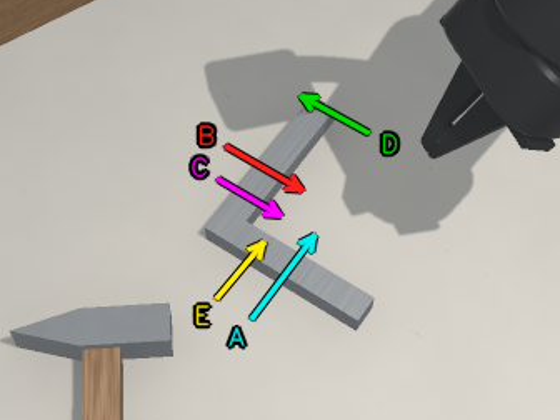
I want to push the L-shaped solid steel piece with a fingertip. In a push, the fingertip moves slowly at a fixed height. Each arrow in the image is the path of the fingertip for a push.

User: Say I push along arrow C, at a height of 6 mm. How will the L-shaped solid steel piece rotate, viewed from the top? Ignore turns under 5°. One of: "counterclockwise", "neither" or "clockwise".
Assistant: neither
